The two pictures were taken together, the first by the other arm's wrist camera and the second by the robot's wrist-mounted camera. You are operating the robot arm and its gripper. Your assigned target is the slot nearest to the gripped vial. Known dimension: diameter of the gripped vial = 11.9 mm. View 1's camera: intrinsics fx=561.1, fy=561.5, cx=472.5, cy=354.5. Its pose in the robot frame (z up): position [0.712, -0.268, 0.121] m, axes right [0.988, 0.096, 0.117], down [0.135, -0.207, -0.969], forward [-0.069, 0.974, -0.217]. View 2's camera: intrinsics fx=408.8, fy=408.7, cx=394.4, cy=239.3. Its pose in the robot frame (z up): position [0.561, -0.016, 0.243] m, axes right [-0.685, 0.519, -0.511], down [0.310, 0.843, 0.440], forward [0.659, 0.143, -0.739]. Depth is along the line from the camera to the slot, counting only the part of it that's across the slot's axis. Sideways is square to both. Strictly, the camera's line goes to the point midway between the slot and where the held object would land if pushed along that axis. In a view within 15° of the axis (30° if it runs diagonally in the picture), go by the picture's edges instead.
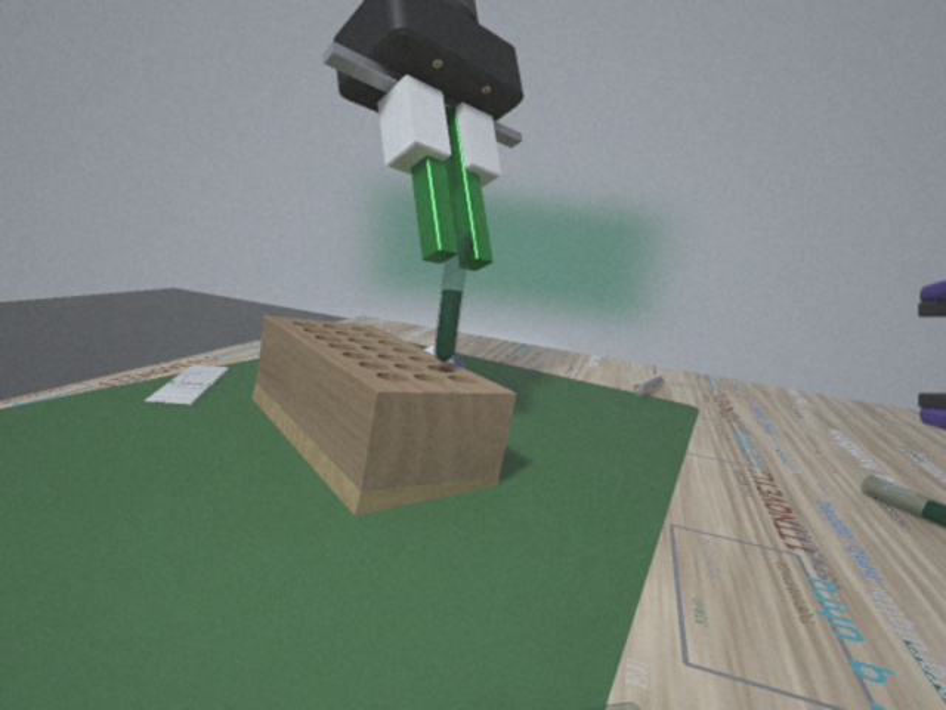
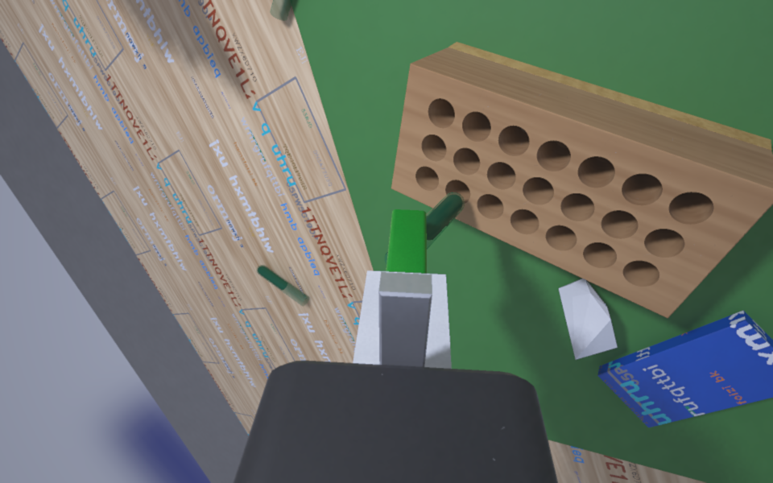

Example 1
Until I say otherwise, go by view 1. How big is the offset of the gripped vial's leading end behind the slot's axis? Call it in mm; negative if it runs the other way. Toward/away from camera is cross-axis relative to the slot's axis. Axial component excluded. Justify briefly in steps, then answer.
View 1: leading end at (443, 362), slot at (441, 369)
View 2: leading end at (457, 199), slot at (457, 192)
Let g be the gap along the axis, d the offset away from view 1's camera, and s the offset to the right in view 1
s ≈ 0.3 mm
In view 1 it looks 3.6 mm out along the axis: 0.98 g + 0.2 d = 3.6
In view 2 it looks 2.6 mm across the axis (right is positive): 0.98 d - 0.19 s = 2.6
Solving: g = 3.1 mm, d = 2.7 mm
Final answer: 2.7
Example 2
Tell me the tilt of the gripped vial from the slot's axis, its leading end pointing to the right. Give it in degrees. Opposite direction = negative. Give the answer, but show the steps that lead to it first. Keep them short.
Leading end at (443, 362)
50 mm back along its center line: (455, 266)
If it were straight, that would be at (460, 266)
The difference has a component of 5.3 px to the left
At about 1.98 px/mm, that's 5.3 / 1.98 = 2.7 mm
Its rear end leans asin(2.7 / 50) = 3° that way, so its leading end points to the right
Final answer: 3
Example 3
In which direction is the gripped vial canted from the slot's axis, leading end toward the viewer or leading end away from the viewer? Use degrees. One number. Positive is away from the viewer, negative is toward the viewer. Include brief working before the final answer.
If it were straight, the gripped vial would be seen about 79° from end-on
It's seen about 78° from end-on
Its rear end leans 79 - 78 = 1° toward the viewer, so its leading end points away from the viewer
Final answer: 1
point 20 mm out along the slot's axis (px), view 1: (448, 331)
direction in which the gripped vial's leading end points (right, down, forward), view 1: [-0.14, 0.97, 0.18]
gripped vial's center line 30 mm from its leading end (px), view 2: (434, 223)
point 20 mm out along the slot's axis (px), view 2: (441, 208)
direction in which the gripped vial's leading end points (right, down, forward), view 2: [0.50, -0.48, 0.72]
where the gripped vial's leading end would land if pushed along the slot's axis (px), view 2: (460, 196)
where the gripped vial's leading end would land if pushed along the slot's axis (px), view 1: (442, 368)
